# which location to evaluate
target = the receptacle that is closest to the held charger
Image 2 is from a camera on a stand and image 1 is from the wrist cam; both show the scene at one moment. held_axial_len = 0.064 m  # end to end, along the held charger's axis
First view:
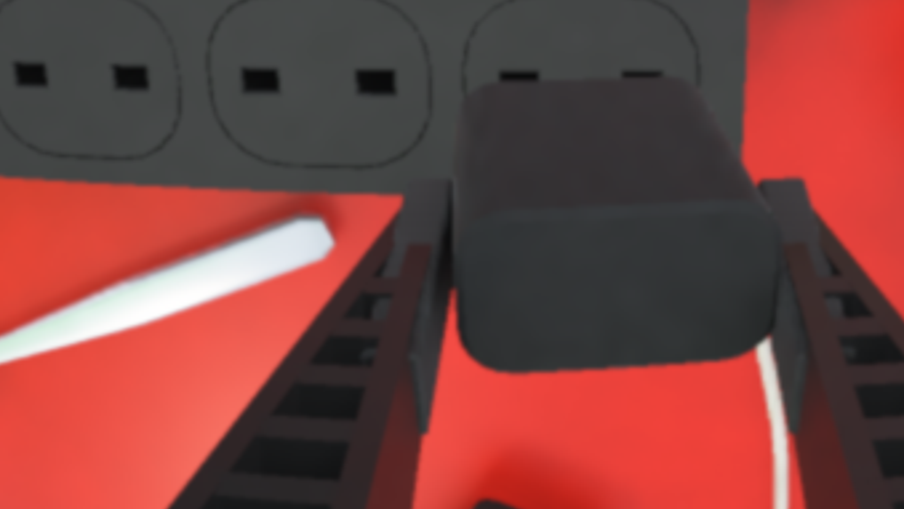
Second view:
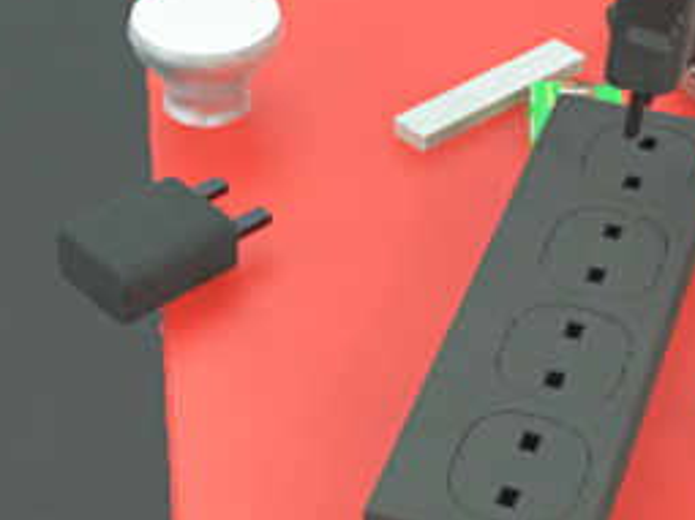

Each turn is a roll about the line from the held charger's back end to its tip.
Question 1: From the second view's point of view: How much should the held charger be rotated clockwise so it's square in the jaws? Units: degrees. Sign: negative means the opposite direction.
0
